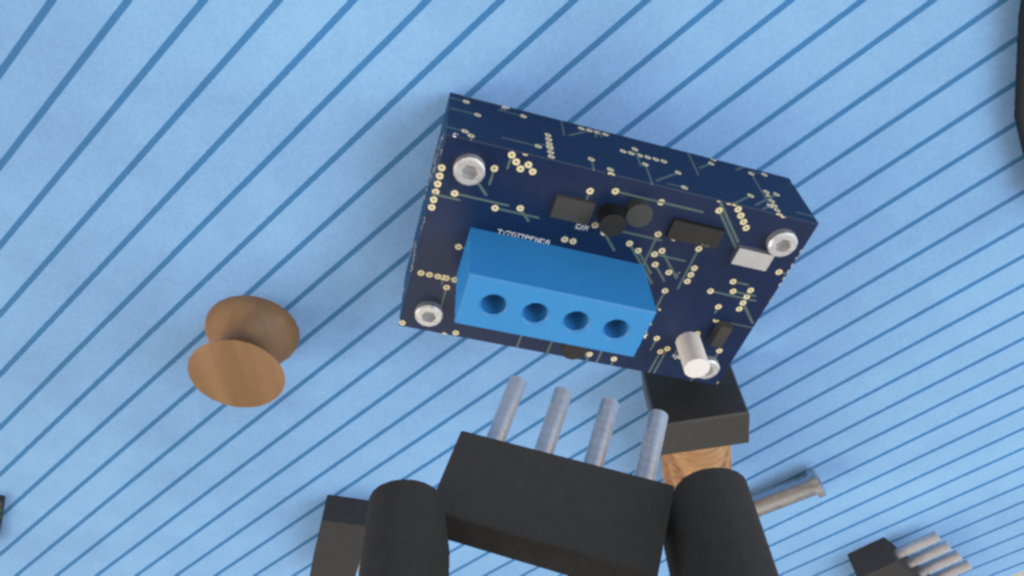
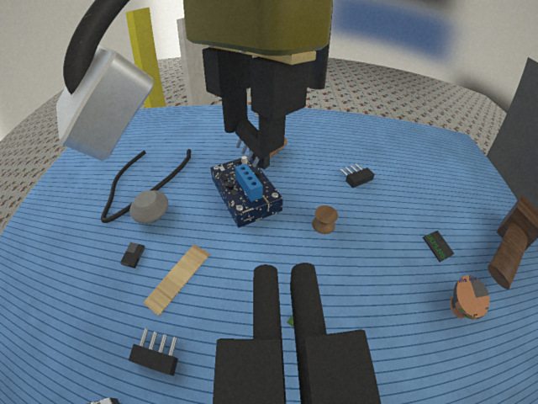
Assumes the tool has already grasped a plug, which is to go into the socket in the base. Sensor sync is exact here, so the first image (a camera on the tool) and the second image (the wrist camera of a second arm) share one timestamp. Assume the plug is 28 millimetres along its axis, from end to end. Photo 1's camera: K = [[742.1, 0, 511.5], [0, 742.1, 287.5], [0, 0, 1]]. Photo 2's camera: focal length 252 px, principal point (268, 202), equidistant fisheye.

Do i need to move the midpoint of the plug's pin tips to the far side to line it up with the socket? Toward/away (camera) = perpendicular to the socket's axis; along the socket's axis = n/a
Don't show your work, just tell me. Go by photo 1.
No
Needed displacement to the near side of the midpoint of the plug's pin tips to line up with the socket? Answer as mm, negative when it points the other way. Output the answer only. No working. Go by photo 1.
1.8
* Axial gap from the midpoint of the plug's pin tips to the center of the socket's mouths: 19.1 mm
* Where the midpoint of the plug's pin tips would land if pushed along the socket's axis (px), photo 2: (246, 172)
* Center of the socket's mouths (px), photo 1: (555, 318)
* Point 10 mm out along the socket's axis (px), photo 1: (560, 355)
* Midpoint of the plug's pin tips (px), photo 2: (245, 156)
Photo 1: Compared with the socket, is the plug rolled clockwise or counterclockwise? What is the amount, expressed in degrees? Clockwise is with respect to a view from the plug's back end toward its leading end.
17 deg counterclockwise
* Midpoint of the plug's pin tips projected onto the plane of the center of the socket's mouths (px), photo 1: (575, 323)
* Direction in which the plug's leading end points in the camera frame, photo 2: [-0.36, 0.54, 0.76]
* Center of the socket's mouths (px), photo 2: (248, 175)
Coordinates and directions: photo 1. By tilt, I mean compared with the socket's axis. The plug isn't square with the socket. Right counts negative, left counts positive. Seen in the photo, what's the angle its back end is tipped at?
21°
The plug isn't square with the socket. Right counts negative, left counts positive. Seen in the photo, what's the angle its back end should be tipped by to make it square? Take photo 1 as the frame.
-21°
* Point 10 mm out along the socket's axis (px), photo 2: (247, 166)
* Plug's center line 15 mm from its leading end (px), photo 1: (562, 475)
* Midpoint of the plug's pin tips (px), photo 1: (586, 397)
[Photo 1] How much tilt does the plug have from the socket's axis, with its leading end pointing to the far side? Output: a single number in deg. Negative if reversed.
-7
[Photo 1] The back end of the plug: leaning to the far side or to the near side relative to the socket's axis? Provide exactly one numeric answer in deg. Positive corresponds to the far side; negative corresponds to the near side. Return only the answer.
7
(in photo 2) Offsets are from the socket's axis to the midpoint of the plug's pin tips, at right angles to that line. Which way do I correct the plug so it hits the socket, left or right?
right
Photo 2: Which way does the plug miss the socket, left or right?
left
